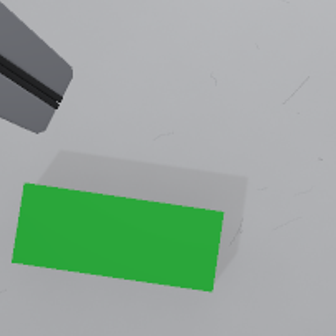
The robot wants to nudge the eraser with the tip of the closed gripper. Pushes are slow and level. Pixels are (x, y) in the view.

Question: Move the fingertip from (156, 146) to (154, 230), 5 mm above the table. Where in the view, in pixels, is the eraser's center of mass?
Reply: (119, 237)

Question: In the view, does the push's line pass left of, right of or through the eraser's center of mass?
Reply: Right of it

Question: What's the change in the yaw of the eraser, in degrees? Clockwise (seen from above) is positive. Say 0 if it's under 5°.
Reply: 17
